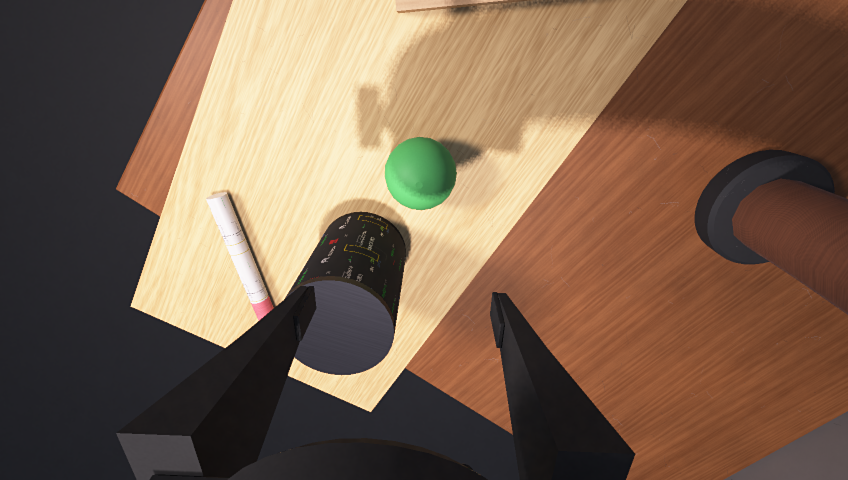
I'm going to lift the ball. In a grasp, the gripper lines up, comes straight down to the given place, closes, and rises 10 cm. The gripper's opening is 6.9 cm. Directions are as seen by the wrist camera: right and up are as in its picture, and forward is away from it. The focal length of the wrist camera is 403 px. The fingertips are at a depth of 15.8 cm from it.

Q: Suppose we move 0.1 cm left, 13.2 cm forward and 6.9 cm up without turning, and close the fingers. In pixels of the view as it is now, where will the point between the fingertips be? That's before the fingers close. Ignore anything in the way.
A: [411, 176]

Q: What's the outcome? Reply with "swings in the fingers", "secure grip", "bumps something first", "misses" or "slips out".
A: secure grip

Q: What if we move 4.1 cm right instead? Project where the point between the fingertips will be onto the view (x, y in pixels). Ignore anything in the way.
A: [506, 299]

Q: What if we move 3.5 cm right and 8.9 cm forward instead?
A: [467, 278]
